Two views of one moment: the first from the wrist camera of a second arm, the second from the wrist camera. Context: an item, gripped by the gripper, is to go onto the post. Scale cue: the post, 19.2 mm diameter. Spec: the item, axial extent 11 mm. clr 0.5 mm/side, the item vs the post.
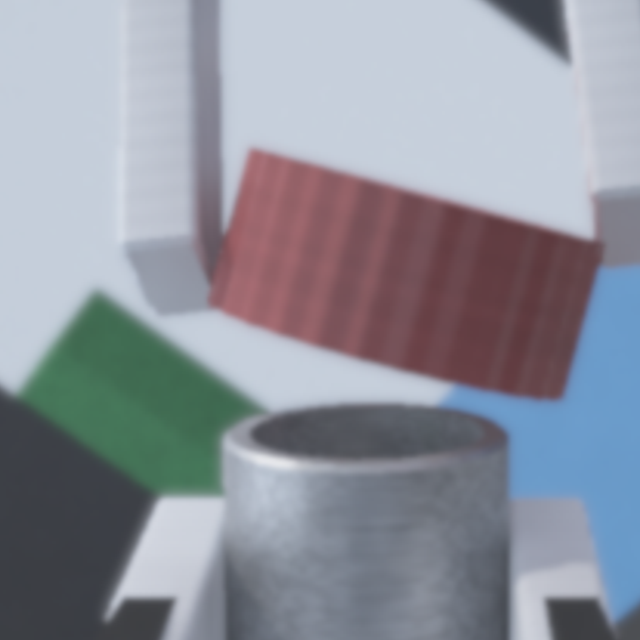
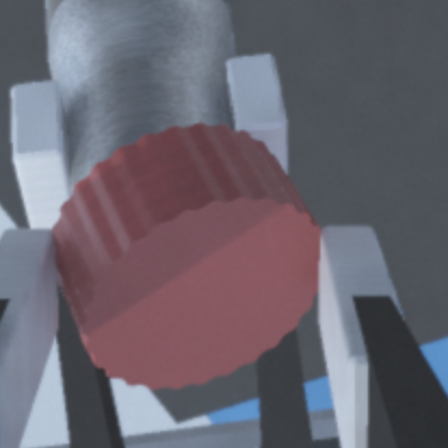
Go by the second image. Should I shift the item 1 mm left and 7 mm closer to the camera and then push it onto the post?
Not yet. That move goes the wrong way. Tilt the item's back end 15° left and 6° farther from the camera, pivoting on its leading end. Shift the item 1 mm left and 7 mm farther from the camera. Then guide it straight on.
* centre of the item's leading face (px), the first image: (385, 350)
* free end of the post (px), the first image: (366, 431)
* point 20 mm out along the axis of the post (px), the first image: (364, 132)
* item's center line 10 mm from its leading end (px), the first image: (423, 211)
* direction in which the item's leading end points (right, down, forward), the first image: [-0.26, 0.96, 0.01]
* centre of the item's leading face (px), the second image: (169, 220)
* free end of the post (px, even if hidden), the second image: (160, 228)
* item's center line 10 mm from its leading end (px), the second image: (203, 288)
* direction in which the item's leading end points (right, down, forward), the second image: [-0.36, -0.56, 0.75]
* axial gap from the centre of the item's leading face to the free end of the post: 4 mm
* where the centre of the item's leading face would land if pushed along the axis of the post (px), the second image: (165, 188)
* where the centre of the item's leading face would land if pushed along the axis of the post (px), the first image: (385, 409)
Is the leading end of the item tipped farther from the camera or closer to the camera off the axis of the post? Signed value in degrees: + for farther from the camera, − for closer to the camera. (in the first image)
-6
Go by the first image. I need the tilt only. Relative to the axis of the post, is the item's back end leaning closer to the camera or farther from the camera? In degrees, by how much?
farther, 6°
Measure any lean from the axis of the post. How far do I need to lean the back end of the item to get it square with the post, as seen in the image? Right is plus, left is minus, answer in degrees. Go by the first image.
-16°
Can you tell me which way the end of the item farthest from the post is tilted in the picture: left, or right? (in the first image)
Right
